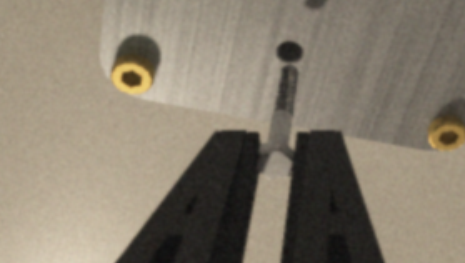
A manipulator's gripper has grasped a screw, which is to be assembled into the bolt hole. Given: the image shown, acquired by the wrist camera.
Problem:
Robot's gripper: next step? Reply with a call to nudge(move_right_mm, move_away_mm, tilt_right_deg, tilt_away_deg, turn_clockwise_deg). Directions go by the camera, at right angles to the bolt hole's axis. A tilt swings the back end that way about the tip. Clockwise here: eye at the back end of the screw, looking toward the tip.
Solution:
nudge(-0.1, -0.5, 3, 7, 0)
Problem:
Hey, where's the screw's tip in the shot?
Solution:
(289, 72)
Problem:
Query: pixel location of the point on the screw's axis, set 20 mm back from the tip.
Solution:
(277, 148)
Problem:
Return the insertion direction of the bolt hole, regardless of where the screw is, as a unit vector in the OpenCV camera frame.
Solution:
[-0.04, -0.62, 0.78]
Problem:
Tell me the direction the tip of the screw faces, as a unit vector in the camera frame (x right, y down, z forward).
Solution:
[0.00, -0.52, 0.85]
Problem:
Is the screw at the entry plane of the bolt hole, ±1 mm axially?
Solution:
no
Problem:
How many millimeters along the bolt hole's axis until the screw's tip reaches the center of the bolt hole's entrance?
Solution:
4.6 mm
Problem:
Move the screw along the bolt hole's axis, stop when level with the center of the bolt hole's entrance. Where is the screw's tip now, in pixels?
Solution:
(290, 55)
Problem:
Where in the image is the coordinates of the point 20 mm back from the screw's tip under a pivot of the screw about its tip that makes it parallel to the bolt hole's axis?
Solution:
(285, 162)
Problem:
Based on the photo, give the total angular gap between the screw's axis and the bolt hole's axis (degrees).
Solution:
7°
